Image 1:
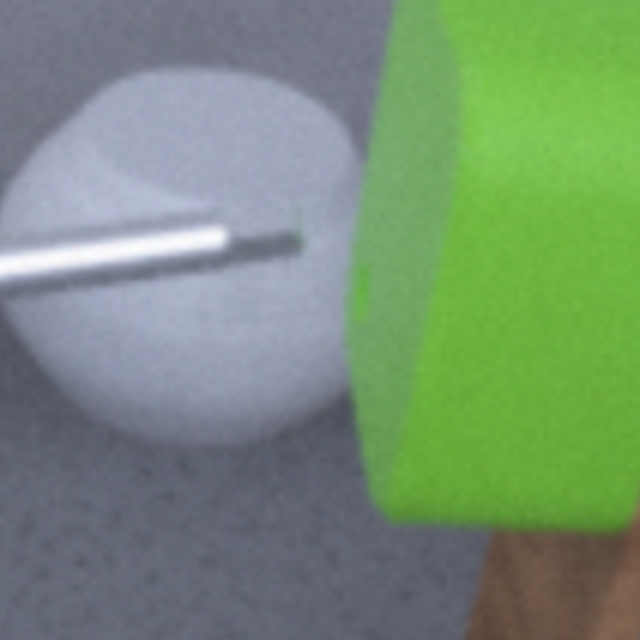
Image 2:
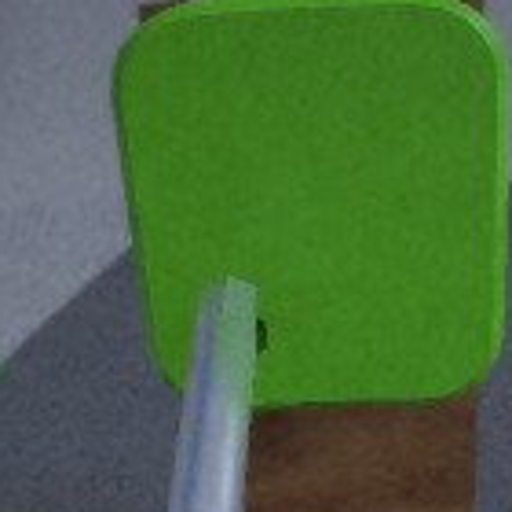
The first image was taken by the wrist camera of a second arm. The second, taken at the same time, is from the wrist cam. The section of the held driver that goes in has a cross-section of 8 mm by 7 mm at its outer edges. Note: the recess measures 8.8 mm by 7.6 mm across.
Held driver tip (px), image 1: (301, 227)
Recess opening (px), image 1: (362, 292)
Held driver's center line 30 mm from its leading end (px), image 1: (72, 258)
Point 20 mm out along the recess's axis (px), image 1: (211, 281)
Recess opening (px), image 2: (240, 336)
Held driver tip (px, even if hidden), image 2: (230, 297)
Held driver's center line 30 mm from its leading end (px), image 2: (213, 438)
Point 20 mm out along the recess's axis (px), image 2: (228, 389)
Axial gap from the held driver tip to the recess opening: 9.5 mm
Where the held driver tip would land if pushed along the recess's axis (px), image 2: (236, 276)
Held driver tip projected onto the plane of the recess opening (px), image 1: (374, 232)
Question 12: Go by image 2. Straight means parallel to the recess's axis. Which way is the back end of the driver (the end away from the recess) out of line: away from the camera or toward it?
Away from the camera
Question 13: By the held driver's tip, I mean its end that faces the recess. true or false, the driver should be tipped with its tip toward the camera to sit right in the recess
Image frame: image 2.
false
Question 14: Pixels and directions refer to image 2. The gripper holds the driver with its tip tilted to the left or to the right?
The tip is tilted to the left.
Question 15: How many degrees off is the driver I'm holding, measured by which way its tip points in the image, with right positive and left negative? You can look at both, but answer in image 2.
-5°
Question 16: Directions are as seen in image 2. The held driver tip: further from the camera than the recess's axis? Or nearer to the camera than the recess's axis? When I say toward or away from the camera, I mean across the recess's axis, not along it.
Nearer
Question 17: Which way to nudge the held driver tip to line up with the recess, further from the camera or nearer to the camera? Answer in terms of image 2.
Further
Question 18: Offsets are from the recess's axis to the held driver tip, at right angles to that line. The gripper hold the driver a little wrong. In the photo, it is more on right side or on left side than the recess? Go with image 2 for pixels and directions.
Left side
